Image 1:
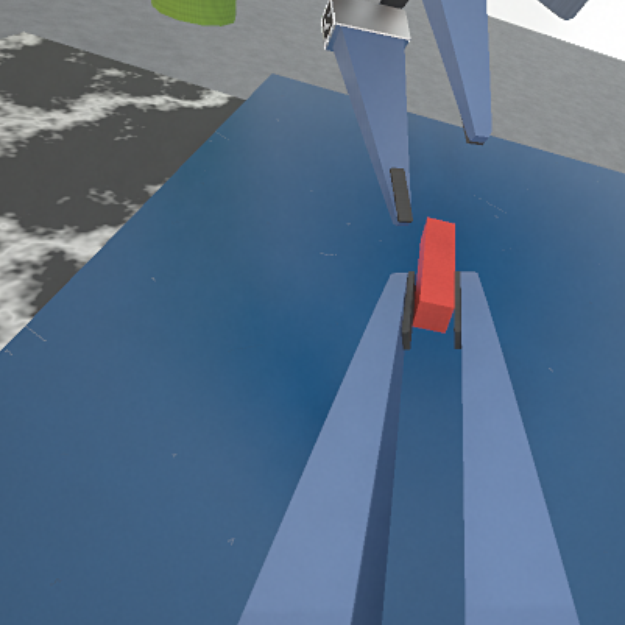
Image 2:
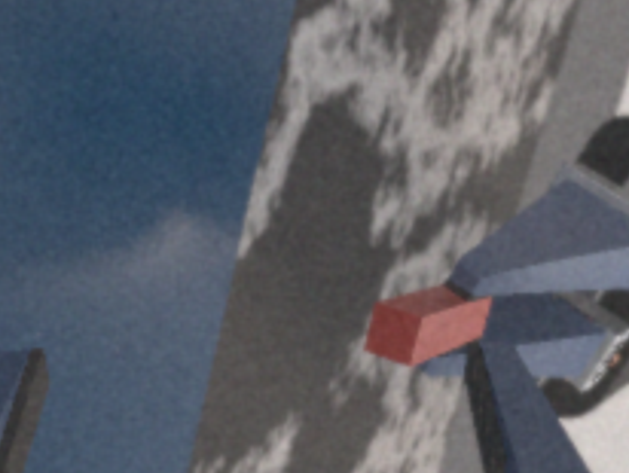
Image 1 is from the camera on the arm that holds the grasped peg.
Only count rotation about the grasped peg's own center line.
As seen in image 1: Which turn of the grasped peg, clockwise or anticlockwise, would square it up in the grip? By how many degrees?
anticlockwise, 16°

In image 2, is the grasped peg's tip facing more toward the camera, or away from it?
toward

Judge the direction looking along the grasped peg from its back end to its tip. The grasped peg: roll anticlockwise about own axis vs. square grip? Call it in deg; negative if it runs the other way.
-16
